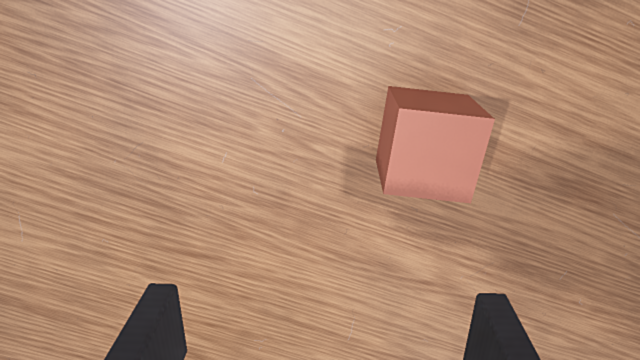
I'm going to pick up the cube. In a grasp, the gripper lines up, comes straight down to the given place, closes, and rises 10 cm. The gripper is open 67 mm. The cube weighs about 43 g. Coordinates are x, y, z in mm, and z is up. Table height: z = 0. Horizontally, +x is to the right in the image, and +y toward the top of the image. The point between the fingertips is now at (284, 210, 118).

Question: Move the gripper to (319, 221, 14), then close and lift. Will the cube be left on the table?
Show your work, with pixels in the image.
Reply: Open fingertips: (333, 133) and (487, 136)
Their height above the table: 14 mm
Way in: clear.
The fingers overlap it by 22 mm from their tips.
Width at the pads: 35 mm
Once gripped, the pads press on it head-on.
Weight: about 43 g
Center of mass: (427, 142), 2 mm horizontally from the middle of where it's gripped
The pads can hold that.
Answer: No

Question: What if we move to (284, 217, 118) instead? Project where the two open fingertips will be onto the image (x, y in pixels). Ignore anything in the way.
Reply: (179, 297) and (472, 306)

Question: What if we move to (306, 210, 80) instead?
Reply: (291, 233) and (506, 239)

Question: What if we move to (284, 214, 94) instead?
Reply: (207, 248) and (447, 255)

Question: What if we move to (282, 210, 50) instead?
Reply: (236, 190) and (415, 194)
